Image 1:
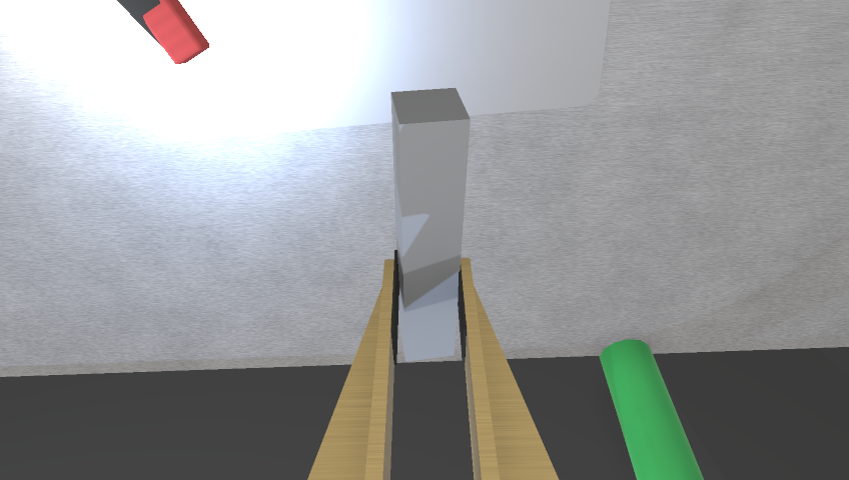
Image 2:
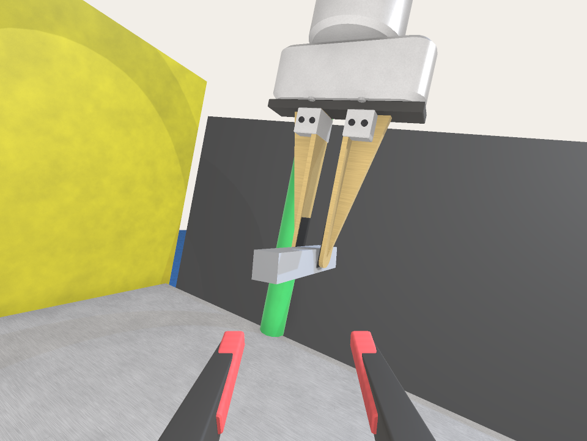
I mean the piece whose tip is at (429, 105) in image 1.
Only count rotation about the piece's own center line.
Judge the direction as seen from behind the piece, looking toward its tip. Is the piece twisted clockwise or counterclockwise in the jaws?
clockwise
